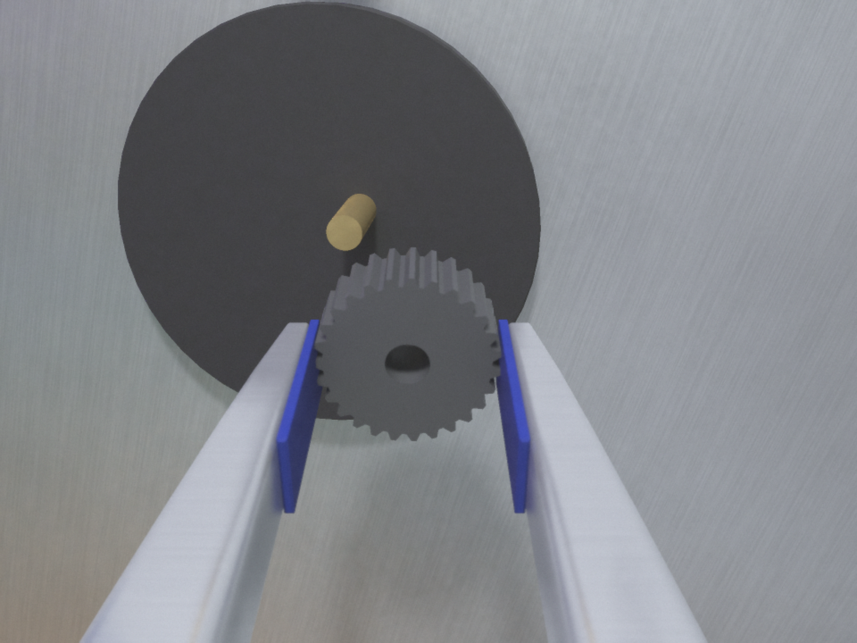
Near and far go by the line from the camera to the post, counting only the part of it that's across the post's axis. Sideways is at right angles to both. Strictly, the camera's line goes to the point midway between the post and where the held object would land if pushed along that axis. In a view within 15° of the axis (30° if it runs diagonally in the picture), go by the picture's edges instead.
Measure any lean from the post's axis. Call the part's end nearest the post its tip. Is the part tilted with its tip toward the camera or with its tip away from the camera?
It's tilted 3° with its tip toward the camera.
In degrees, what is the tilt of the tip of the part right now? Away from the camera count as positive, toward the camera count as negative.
-3°
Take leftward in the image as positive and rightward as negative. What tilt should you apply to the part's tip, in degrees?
-7°
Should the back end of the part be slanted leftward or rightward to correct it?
It should be slanted leftward.
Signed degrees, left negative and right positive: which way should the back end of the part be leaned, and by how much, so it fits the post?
-7°
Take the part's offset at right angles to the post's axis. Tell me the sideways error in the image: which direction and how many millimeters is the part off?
Right, 20.8 mm
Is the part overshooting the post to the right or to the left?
right
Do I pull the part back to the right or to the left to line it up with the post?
left
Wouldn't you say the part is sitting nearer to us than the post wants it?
No
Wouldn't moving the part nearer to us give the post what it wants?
Yes
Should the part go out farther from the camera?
No
